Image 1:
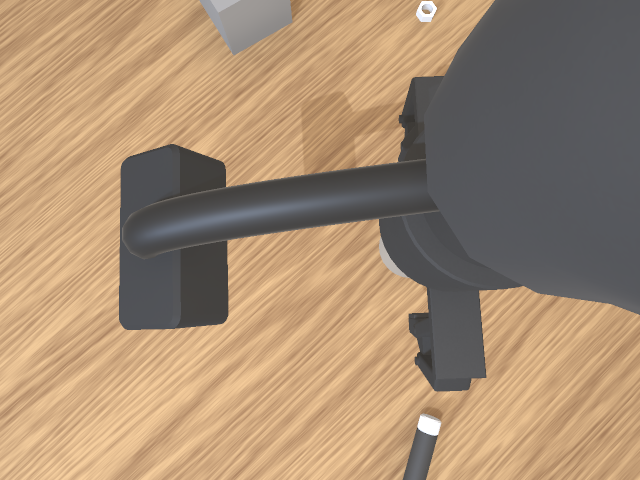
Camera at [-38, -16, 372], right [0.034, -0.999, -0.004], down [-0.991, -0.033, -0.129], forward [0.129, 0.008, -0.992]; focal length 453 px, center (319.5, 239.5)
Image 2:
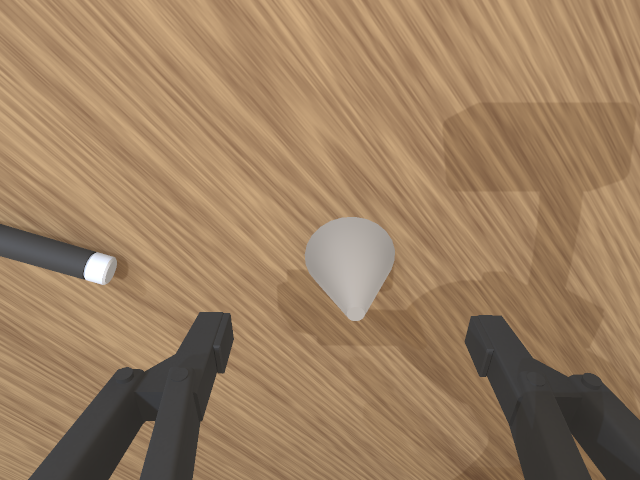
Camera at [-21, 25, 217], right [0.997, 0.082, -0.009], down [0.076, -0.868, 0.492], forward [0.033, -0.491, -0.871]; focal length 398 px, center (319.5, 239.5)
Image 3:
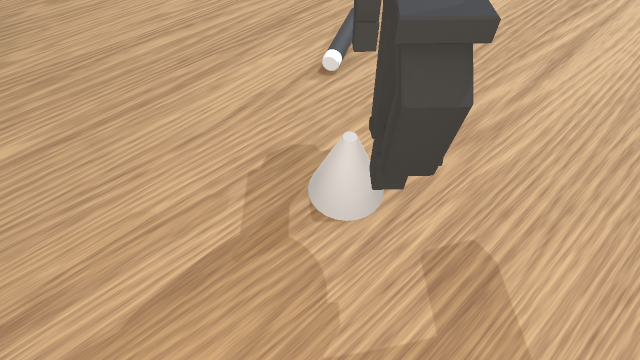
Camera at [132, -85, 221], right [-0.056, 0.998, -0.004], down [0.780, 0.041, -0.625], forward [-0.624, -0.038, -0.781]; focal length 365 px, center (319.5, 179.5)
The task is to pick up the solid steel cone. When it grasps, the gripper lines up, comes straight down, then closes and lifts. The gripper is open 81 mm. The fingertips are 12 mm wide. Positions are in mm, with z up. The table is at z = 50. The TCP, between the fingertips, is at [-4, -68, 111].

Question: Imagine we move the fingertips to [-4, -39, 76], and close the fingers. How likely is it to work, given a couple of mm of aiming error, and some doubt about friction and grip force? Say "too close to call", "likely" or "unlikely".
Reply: unlikely

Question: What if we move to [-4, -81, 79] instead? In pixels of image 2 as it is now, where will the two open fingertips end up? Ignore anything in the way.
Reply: [248, 297] and [435, 299]

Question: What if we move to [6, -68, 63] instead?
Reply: [276, 254] and [455, 256]

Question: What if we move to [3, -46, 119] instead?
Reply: [246, 287] and [513, 290]

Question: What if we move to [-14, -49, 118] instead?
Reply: [193, 290] and [458, 293]

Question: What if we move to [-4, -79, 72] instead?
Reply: [251, 284] and [432, 286]

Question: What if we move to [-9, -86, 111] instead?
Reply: [219, 360] and [440, 363]
